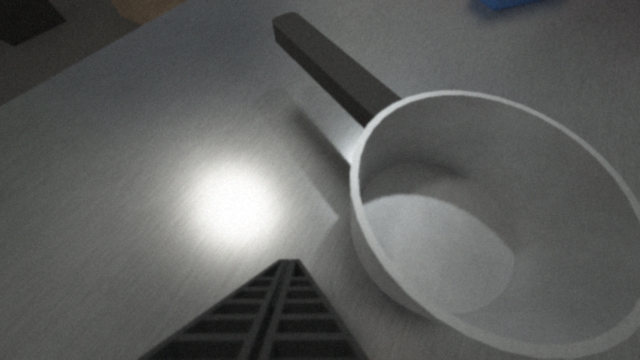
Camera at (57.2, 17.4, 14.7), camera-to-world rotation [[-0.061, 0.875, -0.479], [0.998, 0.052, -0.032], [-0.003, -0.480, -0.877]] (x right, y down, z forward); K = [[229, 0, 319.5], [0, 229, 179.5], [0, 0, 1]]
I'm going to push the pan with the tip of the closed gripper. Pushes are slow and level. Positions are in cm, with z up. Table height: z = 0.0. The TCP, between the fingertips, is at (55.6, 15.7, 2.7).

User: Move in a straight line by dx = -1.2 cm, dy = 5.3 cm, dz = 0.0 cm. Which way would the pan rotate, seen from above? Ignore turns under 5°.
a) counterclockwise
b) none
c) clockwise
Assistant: a

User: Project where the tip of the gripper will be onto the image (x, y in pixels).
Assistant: (395, 249)

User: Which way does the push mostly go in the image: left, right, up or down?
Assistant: right

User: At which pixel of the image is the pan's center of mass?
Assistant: (436, 202)
